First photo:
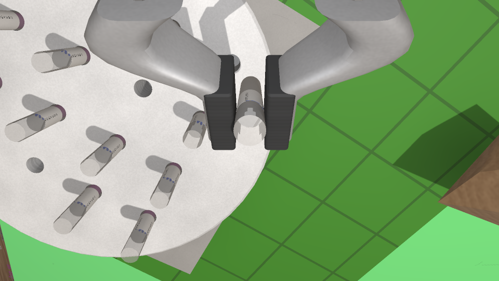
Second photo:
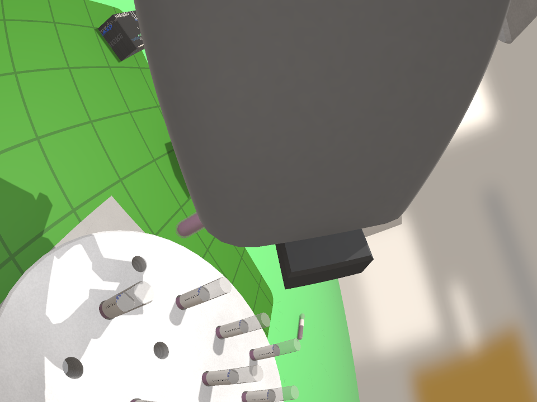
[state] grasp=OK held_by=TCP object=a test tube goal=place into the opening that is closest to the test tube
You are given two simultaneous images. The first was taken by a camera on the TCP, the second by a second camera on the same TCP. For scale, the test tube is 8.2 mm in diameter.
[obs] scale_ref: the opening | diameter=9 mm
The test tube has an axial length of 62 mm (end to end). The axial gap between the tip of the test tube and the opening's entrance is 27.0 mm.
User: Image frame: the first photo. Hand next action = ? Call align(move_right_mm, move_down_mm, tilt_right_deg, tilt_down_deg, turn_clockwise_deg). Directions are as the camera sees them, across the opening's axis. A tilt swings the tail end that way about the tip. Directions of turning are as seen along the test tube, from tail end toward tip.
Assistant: align(-8.7, -6.1, 2, -2, 0)
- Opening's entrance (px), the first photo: (231, 63)
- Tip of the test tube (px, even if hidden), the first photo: (250, 84)
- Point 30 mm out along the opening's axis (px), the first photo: (229, 70)
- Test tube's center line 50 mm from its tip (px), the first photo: (250, 117)
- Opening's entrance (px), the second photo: (139, 263)
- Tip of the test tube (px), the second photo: (178, 232)
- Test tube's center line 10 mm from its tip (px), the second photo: (192, 224)
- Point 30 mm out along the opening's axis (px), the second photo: (172, 241)
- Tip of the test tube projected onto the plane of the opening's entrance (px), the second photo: (149, 252)
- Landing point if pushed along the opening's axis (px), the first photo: (249, 75)
